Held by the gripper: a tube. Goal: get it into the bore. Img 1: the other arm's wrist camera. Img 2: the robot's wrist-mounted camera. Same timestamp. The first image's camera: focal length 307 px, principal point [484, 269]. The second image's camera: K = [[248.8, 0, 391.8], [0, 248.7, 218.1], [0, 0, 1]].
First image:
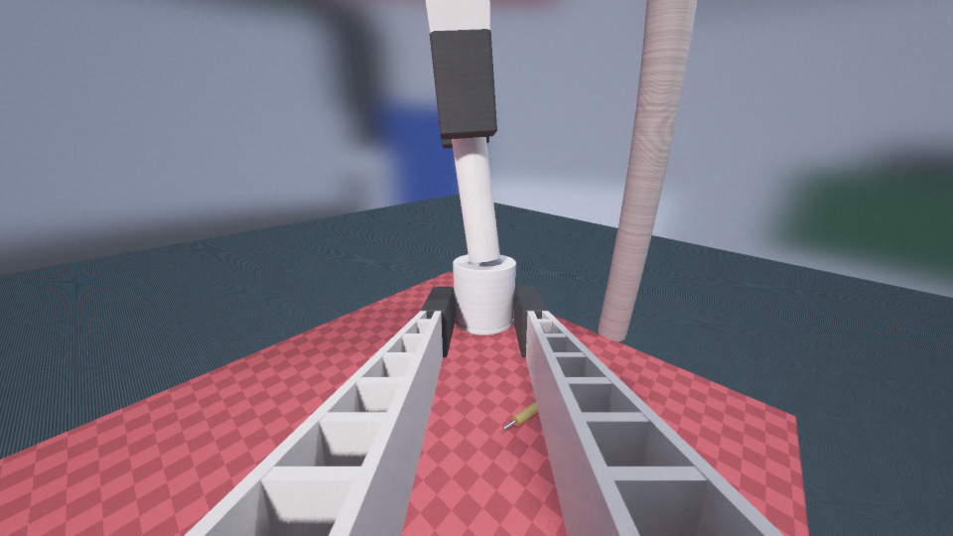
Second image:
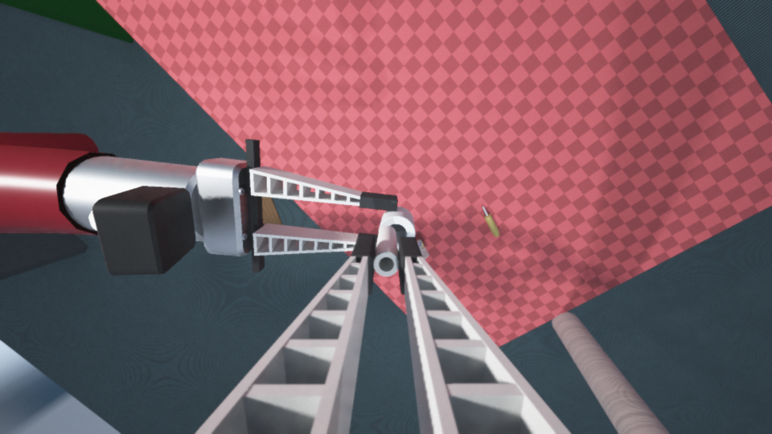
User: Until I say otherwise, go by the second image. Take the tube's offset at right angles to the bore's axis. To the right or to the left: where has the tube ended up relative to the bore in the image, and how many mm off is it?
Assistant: To the left, 7 mm
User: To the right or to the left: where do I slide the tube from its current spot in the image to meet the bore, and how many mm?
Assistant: To the right, 7 mm
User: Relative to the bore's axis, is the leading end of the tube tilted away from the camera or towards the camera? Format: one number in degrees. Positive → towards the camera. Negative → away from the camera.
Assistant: -8
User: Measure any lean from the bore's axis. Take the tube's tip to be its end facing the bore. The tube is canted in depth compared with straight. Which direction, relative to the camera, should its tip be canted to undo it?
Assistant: Toward the camera
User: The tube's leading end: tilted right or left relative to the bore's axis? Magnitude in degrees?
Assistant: left, 2 degrees
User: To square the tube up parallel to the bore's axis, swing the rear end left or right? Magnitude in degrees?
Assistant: left, 2 degrees
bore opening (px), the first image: [484, 261]
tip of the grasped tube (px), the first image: [484, 258]
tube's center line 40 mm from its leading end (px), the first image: [470, 152]
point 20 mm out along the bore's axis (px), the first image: [485, 213]
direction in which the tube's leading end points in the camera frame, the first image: [0.13, 0.96, 0.26]
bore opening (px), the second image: [396, 233]
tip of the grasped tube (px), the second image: [387, 234]
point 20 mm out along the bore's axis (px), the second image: [396, 245]
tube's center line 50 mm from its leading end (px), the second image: [386, 257]
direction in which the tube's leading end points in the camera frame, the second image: [-0.01, -0.18, 0.98]
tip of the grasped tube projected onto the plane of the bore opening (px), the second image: [387, 232]
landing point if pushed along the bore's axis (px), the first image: [484, 265]
